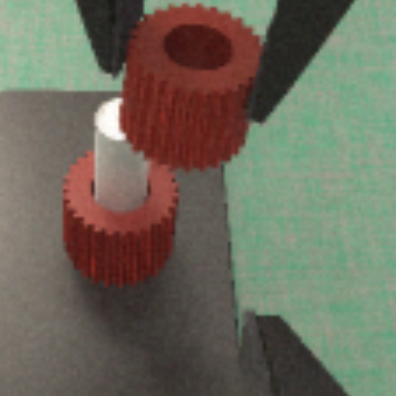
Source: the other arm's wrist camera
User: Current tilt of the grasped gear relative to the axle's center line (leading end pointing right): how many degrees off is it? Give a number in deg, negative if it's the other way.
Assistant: -4.0
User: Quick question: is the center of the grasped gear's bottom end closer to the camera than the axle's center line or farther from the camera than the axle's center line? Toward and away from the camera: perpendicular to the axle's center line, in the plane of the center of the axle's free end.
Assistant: Closer
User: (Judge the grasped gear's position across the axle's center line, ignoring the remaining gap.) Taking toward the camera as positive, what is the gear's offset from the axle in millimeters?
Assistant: 4 mm
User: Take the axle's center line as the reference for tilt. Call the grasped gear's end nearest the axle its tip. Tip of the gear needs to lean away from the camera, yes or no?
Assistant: Yes
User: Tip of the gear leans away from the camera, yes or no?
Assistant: No
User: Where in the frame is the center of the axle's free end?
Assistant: (124, 113)
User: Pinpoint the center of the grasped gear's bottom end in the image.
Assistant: (182, 125)
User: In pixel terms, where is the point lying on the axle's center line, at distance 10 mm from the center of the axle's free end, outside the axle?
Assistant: (125, 83)
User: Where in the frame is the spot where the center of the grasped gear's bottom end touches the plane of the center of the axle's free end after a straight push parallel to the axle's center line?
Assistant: (181, 129)
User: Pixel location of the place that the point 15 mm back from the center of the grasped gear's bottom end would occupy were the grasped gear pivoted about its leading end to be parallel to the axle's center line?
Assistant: (187, 79)
